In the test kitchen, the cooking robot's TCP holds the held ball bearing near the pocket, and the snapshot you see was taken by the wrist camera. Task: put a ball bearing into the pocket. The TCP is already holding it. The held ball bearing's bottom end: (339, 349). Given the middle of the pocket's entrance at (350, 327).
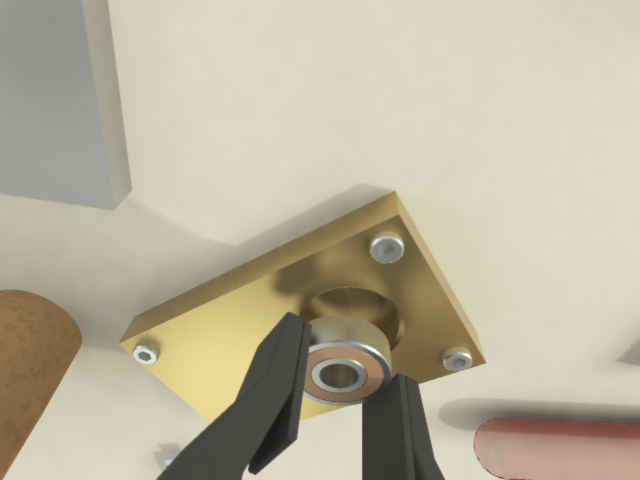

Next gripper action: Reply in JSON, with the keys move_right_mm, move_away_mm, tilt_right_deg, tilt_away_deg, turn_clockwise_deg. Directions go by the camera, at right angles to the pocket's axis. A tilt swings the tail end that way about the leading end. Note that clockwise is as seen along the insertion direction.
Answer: {"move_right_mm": 2.4, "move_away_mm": -1.9, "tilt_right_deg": -1, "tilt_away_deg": -3, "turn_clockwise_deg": 0}
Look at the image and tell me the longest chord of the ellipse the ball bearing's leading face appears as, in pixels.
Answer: 99 px
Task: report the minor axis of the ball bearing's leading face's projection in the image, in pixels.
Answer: 65 px
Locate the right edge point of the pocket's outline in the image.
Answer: (399, 329)
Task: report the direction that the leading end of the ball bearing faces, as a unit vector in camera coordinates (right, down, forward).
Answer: [0.06, -0.60, 0.80]
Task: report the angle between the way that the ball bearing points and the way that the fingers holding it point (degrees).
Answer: 4 degrees
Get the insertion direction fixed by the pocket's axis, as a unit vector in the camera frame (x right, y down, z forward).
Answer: [0.08, -0.56, 0.82]
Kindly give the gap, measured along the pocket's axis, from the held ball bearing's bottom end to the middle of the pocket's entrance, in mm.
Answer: 5.5 mm
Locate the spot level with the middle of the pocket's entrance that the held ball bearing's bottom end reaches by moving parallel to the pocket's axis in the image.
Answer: (340, 332)
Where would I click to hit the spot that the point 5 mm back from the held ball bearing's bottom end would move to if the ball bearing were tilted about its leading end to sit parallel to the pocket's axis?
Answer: (338, 367)
